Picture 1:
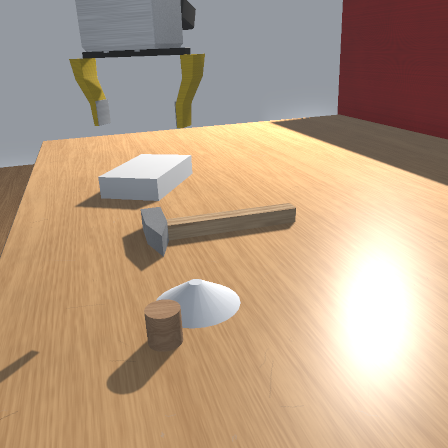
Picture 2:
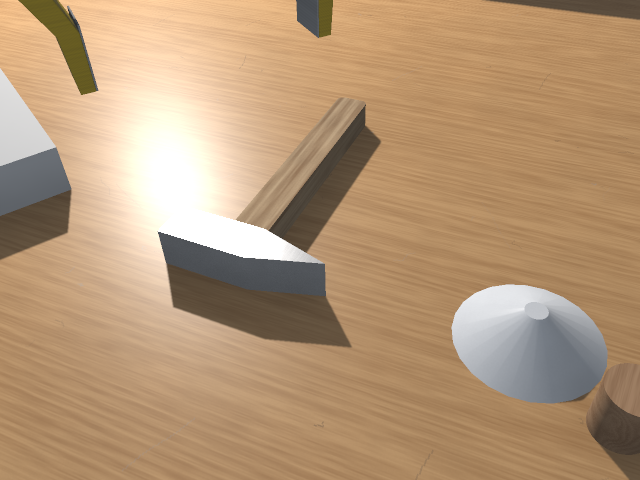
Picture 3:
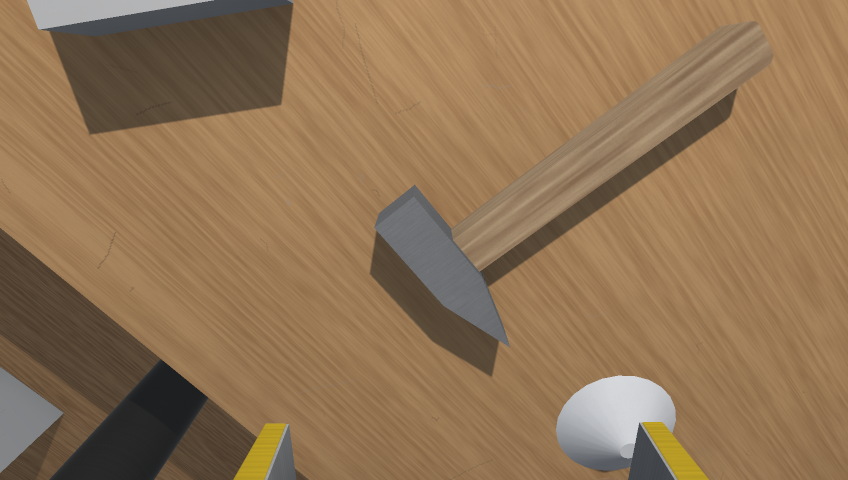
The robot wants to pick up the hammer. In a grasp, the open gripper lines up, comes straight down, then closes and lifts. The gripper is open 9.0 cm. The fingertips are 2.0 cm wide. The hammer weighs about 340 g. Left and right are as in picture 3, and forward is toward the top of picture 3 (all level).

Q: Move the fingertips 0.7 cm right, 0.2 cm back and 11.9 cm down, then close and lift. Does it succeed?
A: Yes

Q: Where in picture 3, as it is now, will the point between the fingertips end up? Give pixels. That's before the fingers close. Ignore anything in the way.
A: (457, 273)

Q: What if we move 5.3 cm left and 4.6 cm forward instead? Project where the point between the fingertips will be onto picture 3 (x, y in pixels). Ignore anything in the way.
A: (240, 295)

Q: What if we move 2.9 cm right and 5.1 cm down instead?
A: (530, 344)
